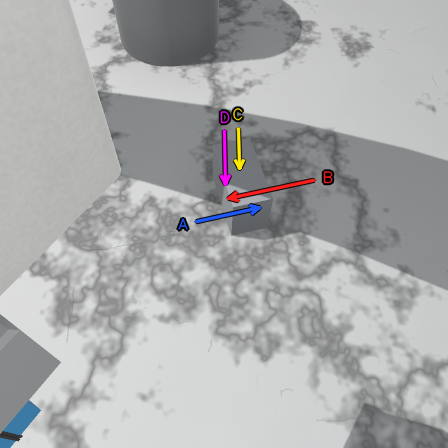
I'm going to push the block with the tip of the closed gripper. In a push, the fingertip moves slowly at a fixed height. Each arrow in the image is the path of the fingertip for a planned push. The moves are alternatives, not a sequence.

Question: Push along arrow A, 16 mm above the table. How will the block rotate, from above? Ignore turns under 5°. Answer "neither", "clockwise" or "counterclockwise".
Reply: counterclockwise

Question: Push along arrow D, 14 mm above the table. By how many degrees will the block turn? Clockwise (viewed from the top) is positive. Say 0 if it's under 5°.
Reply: -19
